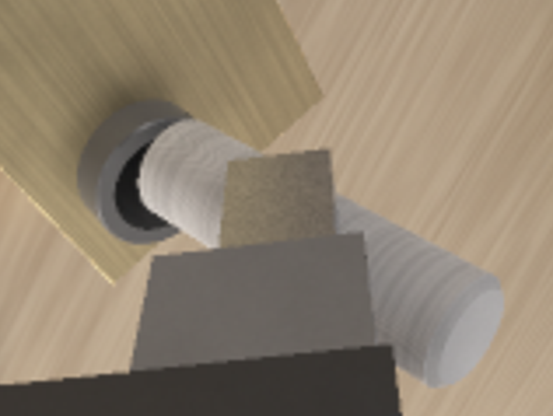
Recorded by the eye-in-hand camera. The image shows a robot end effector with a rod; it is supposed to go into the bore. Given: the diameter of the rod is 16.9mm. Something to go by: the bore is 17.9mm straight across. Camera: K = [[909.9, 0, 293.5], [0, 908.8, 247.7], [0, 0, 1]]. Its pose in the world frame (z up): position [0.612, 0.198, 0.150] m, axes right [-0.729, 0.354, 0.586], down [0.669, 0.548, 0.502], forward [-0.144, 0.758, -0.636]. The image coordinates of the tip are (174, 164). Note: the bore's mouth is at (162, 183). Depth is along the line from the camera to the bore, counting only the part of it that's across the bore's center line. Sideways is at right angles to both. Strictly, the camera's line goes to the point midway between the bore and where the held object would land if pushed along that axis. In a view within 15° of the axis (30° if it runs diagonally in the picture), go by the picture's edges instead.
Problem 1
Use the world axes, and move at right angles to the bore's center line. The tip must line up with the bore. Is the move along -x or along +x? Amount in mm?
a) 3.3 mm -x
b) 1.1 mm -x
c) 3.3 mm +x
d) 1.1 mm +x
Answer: c
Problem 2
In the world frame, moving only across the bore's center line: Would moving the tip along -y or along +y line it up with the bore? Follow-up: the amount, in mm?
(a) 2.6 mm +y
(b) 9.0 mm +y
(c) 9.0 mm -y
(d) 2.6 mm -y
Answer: a
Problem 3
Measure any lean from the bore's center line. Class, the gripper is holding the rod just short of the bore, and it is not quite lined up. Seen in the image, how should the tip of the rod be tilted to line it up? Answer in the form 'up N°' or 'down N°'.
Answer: up 9°
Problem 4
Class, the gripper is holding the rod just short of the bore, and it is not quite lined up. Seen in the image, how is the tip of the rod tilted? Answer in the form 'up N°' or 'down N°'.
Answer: down 9°
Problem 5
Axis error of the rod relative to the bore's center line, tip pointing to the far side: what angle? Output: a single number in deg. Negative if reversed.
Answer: -5
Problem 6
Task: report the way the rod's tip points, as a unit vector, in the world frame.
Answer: [0.16, -0.07, -0.98]
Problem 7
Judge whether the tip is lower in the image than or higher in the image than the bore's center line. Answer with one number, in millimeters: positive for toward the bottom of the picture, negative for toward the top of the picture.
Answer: -3.7
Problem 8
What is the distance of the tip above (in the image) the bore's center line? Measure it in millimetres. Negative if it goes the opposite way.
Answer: 3.7
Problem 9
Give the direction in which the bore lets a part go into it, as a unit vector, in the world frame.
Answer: [0.00, 0.00, -1.00]
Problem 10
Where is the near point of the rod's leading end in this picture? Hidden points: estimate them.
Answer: (152, 143)
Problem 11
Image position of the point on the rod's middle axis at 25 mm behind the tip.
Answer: (281, 227)
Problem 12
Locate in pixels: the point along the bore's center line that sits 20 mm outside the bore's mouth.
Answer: (226, 243)
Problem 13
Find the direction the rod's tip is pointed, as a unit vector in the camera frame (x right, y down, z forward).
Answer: [-0.72, -0.43, 0.55]
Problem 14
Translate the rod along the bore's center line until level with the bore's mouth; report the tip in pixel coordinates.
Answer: (170, 161)
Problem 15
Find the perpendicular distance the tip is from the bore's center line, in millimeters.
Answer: 4.2
